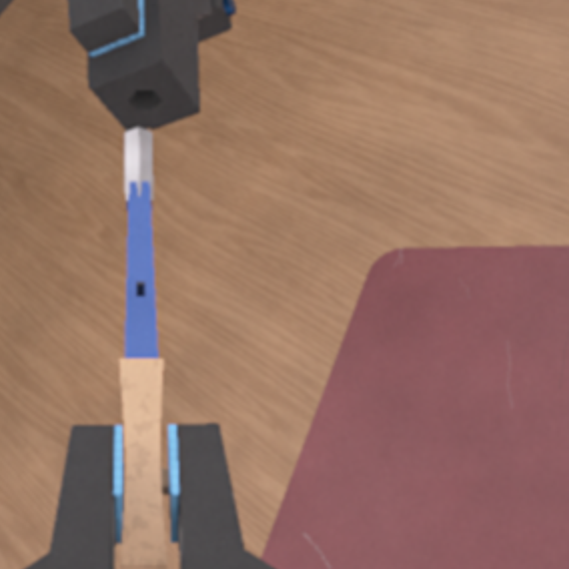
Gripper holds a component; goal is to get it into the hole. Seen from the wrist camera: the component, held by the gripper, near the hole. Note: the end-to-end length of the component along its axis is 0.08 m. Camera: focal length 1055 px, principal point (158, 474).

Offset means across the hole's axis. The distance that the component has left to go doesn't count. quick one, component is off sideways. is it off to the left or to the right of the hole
to the left
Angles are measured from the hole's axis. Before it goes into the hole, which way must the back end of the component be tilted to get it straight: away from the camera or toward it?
The back end must be tilted 2° away from the camera.
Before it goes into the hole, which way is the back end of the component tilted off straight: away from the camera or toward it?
The back end is tilted 2° toward the camera.
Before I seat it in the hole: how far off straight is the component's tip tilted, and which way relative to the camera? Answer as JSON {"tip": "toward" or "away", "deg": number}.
{"tip": "away", "deg": 2}
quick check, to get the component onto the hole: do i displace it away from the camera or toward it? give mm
away from the camera, 3 mm
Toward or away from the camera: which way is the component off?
Toward the camera
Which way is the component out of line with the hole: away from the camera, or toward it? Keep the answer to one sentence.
It is out of line toward the camera.
